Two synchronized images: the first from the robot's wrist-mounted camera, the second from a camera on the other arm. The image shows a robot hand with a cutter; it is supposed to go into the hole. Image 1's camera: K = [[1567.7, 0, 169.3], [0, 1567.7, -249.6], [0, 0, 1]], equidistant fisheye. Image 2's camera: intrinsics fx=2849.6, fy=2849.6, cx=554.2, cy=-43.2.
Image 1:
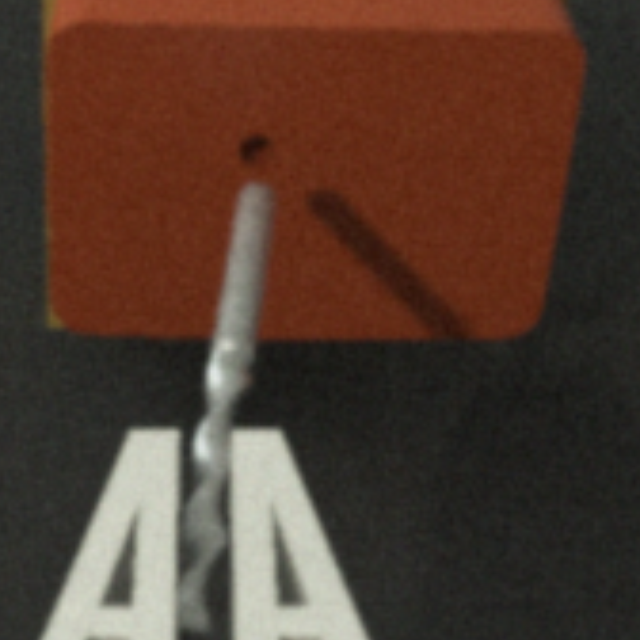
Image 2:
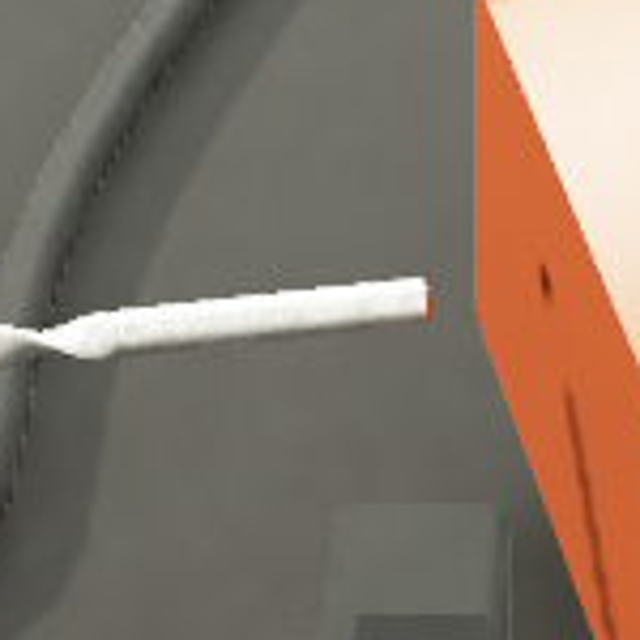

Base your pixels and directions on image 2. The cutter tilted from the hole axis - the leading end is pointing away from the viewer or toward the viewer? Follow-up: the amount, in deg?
Toward, 4 degrees

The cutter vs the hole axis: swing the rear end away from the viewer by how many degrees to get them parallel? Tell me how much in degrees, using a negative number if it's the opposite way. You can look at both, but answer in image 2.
-4

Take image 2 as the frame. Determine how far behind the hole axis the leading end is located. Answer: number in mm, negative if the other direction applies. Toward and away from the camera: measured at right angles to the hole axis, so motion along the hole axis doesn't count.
-1

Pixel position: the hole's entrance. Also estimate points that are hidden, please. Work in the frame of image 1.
[257, 151]

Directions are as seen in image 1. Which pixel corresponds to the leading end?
[258, 197]

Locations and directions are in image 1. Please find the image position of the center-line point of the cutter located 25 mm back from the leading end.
[232, 356]

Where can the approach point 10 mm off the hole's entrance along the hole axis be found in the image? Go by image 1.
[260, 205]

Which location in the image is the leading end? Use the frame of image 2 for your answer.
[428, 300]

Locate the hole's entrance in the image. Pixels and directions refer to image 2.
[546, 287]

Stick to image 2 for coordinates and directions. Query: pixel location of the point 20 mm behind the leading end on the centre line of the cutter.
[180, 327]

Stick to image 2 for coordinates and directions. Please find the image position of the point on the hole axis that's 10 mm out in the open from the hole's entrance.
[428, 311]

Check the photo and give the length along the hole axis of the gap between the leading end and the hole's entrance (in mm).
10 mm

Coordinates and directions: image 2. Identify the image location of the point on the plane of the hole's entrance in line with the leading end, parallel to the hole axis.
[545, 276]

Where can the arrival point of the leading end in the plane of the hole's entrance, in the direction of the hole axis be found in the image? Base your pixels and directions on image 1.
[255, 143]

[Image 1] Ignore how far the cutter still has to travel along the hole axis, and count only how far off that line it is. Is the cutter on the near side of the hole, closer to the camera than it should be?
Yes

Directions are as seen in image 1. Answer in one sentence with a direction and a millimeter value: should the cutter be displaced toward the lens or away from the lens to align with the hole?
It should be displaced 1 mm away from the lens.
